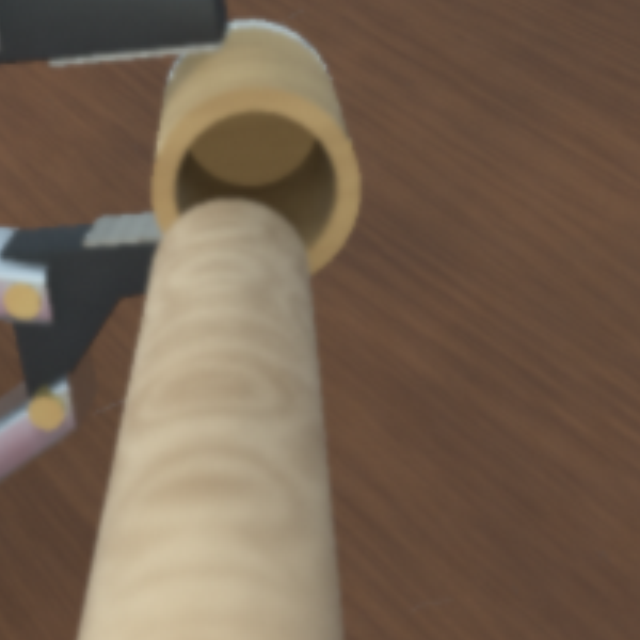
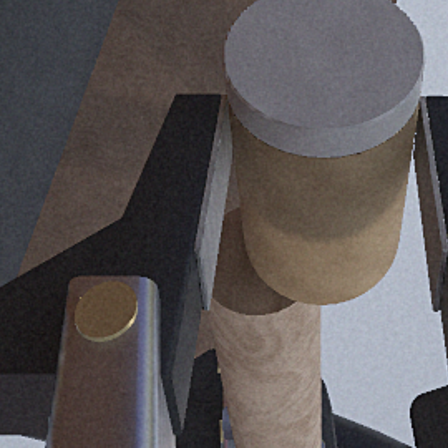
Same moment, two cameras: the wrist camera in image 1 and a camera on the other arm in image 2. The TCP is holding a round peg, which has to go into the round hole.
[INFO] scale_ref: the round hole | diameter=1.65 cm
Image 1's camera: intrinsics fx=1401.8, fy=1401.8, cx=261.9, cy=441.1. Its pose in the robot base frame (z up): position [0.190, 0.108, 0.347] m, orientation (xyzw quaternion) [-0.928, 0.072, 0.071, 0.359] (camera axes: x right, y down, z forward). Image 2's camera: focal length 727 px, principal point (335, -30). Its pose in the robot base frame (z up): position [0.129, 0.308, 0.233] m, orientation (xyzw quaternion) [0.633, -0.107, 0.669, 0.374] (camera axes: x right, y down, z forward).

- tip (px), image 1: (231, 275)
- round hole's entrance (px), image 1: (256, 192)
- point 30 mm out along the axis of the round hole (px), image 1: (265, 301)
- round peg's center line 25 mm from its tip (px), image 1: (226, 375)
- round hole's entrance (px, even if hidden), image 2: (322, 227)
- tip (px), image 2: (260, 255)
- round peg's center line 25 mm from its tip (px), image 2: (268, 340)
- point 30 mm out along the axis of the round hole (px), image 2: (321, 325)
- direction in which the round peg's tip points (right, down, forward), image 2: [0.01, -0.78, -0.63]
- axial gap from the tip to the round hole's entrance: 1 mm
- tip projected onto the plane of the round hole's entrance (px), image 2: (260, 252)
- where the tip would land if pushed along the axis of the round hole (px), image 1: (231, 272)
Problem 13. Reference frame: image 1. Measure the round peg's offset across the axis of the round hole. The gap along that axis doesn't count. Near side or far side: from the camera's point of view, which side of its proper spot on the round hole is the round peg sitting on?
Far side
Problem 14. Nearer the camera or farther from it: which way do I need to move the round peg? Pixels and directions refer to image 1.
Nearer the camera.
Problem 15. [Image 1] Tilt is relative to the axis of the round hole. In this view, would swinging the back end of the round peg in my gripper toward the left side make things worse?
Yes
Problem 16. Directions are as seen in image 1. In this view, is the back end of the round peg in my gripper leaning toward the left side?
Yes
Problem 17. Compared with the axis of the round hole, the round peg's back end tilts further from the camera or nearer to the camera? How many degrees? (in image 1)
0°
